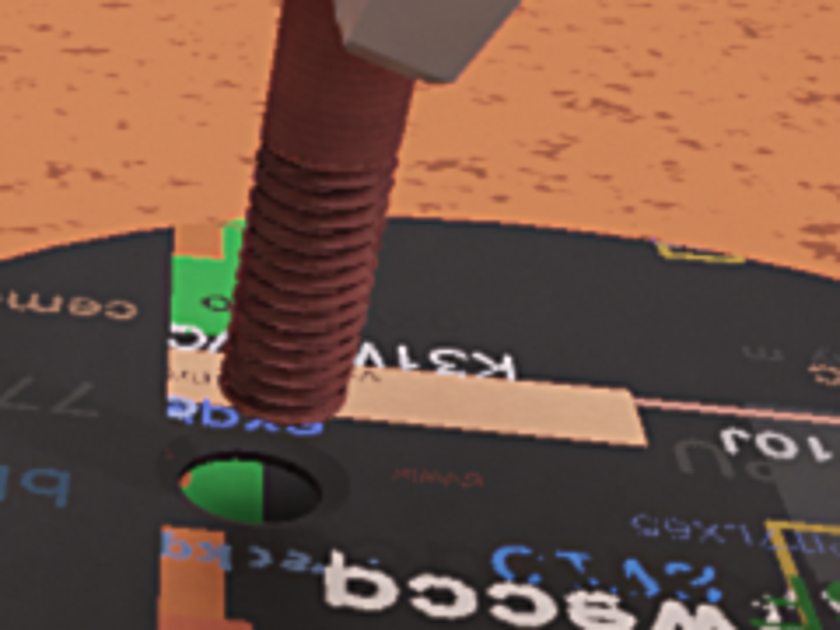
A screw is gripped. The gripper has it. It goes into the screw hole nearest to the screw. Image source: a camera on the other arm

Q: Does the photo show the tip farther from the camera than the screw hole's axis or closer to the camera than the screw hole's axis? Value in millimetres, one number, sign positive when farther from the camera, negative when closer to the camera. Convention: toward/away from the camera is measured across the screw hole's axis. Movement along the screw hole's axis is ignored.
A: -3.7
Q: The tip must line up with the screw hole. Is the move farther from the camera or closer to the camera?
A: Farther
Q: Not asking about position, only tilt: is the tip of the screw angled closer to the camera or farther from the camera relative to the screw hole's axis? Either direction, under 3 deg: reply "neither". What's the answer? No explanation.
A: Farther
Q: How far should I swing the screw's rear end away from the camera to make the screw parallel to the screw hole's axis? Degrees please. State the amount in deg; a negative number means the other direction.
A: 6
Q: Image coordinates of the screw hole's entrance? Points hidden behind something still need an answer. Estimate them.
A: (252,475)
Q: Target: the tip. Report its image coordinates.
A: (281,391)
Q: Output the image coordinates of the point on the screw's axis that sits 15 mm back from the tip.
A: (324,167)
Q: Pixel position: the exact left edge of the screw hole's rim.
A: (181,465)
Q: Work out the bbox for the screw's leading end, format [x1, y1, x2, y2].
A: [218, 356, 345, 428]
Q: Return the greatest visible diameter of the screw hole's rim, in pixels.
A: 144
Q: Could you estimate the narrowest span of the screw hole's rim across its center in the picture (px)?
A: 70
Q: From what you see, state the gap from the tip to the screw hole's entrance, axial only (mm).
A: 8.1
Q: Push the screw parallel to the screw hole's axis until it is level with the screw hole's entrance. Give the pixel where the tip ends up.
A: (262,506)
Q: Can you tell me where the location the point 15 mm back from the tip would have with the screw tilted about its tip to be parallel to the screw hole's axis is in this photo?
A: (321,155)
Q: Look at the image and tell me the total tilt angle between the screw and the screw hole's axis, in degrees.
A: 6
